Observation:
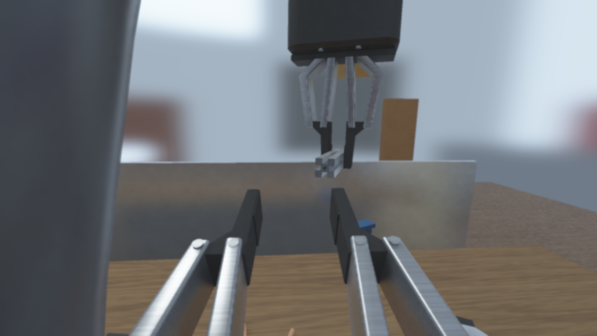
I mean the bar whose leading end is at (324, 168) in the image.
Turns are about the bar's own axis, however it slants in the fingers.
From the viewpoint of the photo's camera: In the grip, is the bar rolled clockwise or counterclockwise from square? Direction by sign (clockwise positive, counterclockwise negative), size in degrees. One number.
0
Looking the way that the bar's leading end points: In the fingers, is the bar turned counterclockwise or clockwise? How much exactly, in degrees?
0°
